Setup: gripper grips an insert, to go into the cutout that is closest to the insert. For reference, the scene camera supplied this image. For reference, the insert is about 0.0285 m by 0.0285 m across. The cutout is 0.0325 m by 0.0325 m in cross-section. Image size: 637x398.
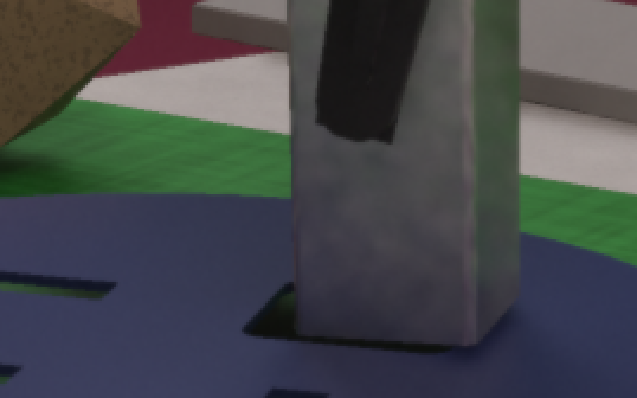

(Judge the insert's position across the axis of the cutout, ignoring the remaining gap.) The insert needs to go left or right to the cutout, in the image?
Left
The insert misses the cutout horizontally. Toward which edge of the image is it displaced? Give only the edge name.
right
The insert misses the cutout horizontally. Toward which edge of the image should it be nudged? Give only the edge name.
left
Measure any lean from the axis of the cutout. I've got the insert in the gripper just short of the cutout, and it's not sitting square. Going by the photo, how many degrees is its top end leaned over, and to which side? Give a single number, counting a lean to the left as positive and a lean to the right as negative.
3°
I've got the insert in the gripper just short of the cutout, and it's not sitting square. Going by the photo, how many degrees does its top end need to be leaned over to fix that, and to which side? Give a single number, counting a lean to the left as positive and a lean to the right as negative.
-3°
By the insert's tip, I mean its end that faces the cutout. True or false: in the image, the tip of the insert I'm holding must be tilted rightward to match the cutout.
False
